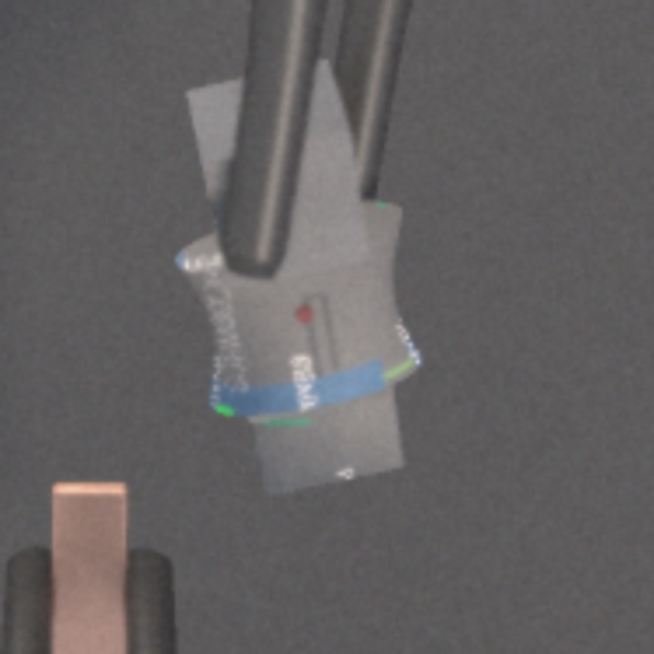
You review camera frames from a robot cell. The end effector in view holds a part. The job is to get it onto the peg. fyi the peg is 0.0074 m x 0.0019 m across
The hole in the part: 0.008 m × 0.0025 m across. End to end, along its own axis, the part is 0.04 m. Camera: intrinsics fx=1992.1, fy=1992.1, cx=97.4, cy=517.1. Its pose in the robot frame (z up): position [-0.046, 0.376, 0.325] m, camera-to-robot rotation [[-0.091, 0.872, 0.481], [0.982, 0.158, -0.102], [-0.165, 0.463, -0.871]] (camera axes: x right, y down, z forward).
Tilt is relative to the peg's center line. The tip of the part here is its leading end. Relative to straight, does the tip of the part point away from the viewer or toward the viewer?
away
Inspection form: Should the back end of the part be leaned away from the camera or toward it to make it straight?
The back end should be leaned 15° away from the camera.
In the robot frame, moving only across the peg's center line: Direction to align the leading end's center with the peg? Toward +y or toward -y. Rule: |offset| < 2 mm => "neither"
-y
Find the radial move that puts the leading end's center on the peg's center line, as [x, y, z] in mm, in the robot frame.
[1.9, -22.7, 3.7]
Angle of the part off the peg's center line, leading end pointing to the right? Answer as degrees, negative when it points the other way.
12
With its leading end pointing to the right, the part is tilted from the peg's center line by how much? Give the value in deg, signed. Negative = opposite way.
12
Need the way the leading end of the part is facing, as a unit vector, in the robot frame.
[0.92, 0.25, -0.30]
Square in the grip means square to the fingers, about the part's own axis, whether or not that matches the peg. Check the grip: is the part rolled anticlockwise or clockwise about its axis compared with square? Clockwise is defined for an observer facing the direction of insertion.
Anticlockwise
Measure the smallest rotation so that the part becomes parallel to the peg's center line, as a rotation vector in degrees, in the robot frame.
[1, -16, -10]
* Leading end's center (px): (328, 455)
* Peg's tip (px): (90, 484)
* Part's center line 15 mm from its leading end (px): (306, 337)
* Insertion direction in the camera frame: [-0.01, 0.87, 0.49]
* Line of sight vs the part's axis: 47 deg
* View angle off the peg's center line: 61 deg
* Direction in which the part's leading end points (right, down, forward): [0.21, 0.70, 0.68]
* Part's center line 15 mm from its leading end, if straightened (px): (338, 313)
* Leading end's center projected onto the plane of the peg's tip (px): (325, 487)
